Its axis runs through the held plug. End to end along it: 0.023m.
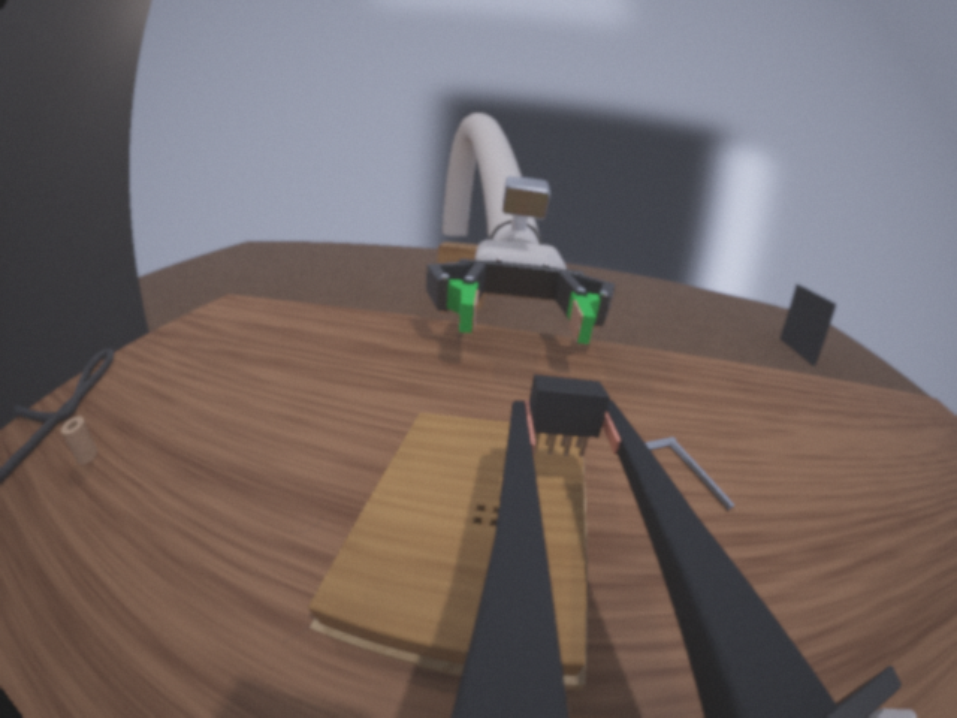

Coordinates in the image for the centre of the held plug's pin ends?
[556, 449]
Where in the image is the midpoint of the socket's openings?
[504, 516]
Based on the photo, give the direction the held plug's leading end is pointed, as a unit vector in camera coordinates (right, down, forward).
[-0.13, 0.94, 0.31]
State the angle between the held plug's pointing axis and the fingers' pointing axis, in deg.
96
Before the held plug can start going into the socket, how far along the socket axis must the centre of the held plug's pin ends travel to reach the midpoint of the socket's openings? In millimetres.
11 mm
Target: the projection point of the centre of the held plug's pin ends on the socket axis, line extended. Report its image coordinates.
[506, 490]
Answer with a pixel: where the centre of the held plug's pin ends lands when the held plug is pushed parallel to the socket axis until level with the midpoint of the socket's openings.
[552, 475]
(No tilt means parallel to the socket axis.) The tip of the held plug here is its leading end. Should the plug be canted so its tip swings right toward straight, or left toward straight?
Right
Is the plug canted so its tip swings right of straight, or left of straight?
Left
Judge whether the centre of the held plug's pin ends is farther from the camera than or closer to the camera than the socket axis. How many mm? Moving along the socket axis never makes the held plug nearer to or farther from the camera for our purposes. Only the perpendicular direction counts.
20 mm farther
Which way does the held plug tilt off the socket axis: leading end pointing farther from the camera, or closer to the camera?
closer
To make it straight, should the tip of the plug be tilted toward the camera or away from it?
The tip should be tilted 7° away from the camera.
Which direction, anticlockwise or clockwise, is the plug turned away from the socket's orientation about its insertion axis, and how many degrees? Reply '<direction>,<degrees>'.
anticlockwise,10
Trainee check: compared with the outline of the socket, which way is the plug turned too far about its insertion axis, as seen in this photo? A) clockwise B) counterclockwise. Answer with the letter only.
B
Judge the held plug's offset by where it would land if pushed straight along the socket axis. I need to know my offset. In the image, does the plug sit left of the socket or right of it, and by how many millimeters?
Right of it, 14 mm
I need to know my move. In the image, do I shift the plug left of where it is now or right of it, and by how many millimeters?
Left of it, 14 mm
